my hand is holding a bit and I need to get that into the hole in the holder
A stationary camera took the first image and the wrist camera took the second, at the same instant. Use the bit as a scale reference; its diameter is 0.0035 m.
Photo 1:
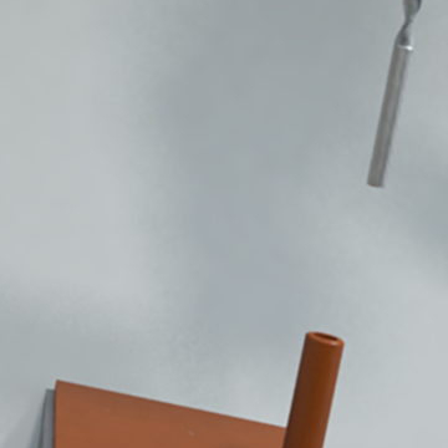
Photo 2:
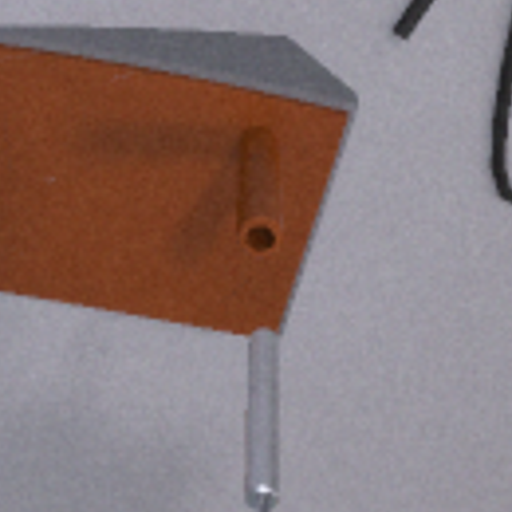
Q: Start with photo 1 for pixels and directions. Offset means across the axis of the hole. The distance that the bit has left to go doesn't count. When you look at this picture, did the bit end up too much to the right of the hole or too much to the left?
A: right
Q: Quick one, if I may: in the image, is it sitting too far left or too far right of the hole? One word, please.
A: right
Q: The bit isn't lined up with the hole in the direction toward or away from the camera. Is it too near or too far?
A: Too far
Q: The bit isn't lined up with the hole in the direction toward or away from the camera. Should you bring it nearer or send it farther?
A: Nearer
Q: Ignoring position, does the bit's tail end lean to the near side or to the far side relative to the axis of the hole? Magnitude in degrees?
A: 0.8 deg to the far side
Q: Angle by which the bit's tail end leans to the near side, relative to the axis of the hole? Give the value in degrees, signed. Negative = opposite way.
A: -0.8
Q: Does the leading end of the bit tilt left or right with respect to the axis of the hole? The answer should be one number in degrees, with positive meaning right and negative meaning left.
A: +0.5
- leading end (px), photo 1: (375, 186)
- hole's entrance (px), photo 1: (325, 336)
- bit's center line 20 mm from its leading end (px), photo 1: (397, 76)
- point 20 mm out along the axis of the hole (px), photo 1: (347, 228)
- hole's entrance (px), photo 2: (260, 238)
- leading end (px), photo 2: (263, 338)
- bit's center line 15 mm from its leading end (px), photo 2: (263, 426)
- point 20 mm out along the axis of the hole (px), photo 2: (261, 320)
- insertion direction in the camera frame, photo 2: [0.01, -0.70, 0.72]
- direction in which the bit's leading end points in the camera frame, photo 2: [0.03, -0.70, 0.72]
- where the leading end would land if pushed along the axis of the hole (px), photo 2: (261, 217)
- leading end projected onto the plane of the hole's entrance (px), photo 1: (344, 339)
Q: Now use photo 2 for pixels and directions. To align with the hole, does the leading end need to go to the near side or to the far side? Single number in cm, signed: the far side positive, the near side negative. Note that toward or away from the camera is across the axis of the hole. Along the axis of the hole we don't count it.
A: +0.35
